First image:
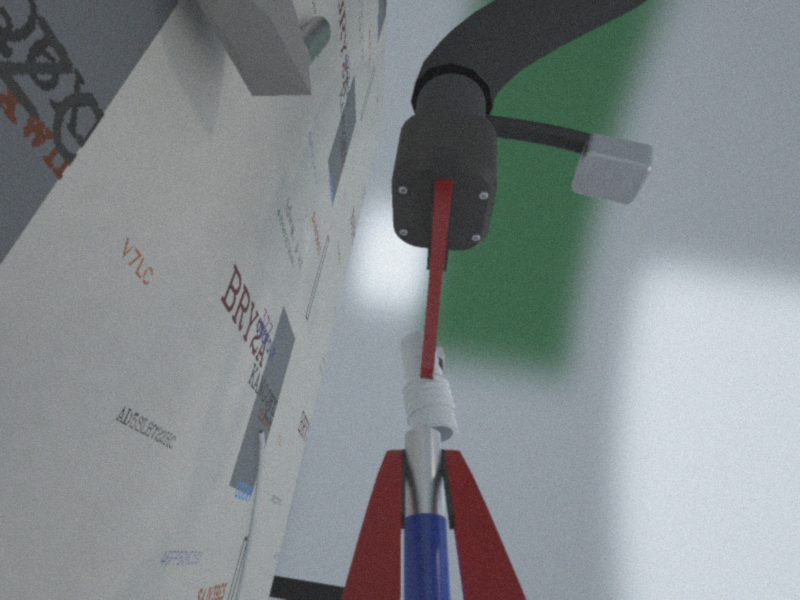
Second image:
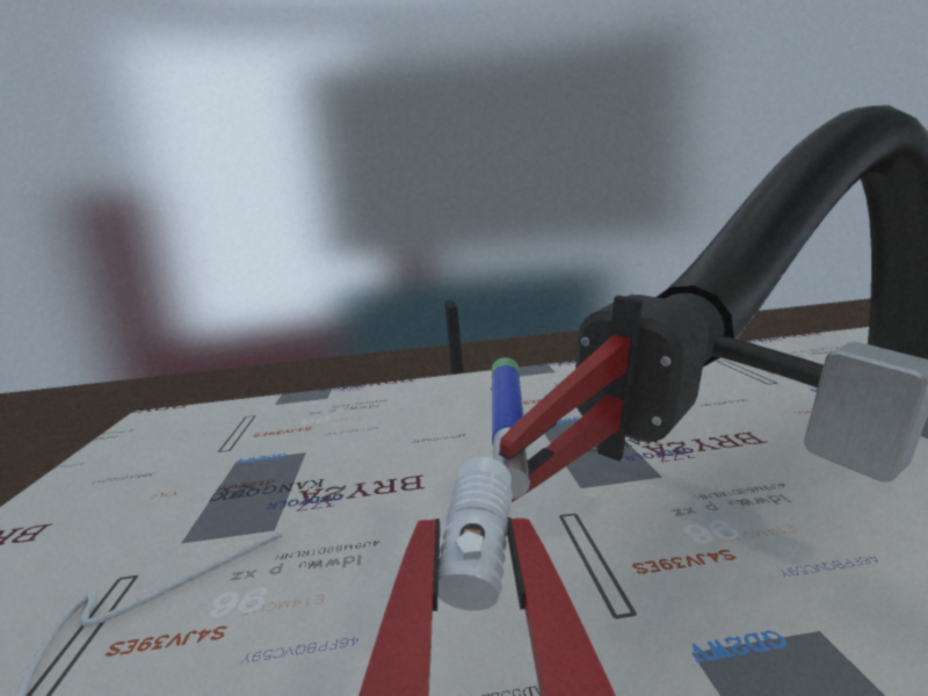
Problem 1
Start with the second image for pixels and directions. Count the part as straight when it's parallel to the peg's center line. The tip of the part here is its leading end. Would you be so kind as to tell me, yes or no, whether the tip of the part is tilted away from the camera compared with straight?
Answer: No
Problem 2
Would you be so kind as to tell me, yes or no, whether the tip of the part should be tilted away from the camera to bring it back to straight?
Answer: Yes
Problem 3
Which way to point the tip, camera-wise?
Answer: Away from the camera.
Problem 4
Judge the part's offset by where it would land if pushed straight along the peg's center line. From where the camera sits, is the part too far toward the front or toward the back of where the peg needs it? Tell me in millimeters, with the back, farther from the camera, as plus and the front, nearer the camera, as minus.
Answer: -6 mm
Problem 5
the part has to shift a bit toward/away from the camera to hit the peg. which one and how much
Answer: away, 6 mm
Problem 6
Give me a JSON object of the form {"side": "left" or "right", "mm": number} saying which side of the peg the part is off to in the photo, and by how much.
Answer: {"side": "left", "mm": 10}
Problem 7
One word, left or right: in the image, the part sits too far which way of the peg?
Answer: left
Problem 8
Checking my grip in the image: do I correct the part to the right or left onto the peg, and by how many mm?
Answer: Right, 10 mm
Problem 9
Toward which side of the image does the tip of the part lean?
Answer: Right
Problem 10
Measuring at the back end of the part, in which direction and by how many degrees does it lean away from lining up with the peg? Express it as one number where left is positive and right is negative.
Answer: +5.9°
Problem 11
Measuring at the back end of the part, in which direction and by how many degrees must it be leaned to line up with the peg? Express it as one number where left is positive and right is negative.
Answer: -5.9°
